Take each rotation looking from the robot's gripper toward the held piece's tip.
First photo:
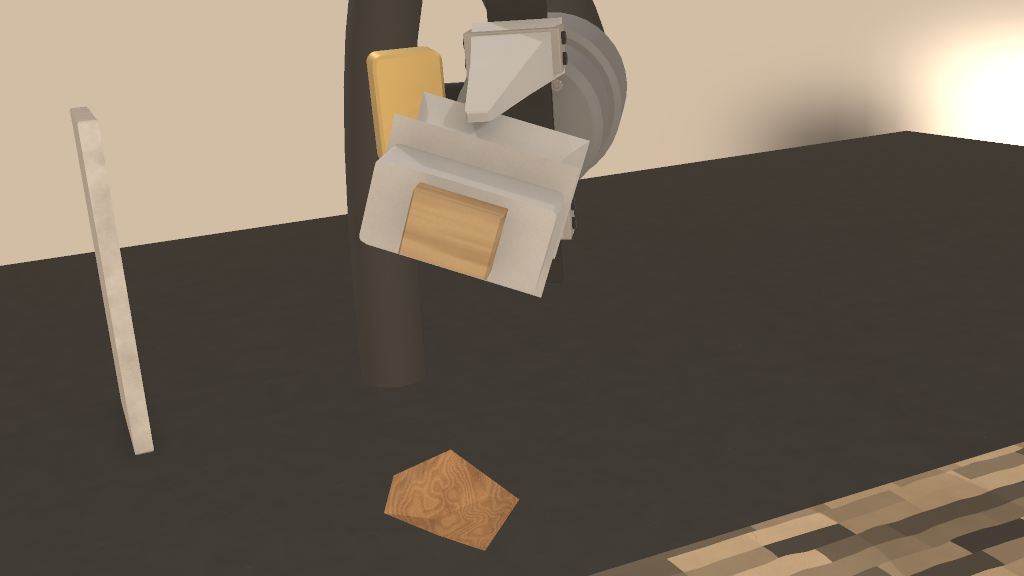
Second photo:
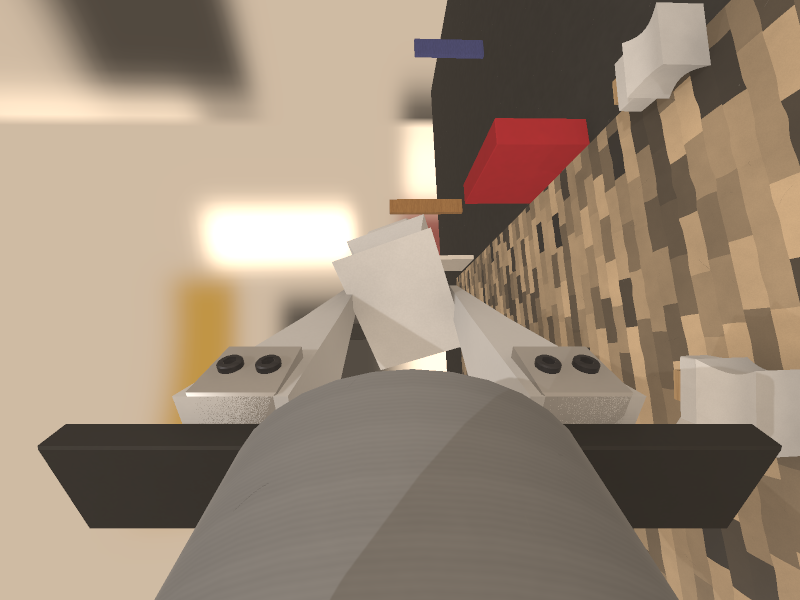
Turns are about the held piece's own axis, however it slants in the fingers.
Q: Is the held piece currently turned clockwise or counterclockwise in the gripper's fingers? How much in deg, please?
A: Counterclockwise, 19°
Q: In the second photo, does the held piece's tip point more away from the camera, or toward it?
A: Away
